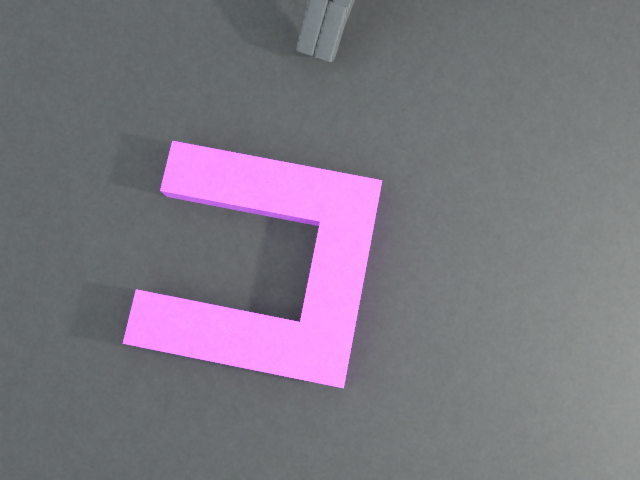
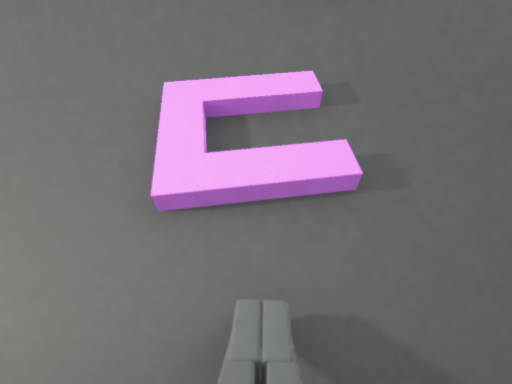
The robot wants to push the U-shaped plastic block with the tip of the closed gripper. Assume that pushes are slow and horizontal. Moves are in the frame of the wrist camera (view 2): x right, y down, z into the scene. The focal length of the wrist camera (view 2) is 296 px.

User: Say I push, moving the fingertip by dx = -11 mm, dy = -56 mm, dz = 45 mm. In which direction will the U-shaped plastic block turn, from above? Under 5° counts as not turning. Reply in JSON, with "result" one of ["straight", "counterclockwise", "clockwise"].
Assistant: {"result": "straight"}

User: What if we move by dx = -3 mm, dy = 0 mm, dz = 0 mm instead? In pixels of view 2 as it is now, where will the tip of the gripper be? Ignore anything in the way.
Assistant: [253, 312]
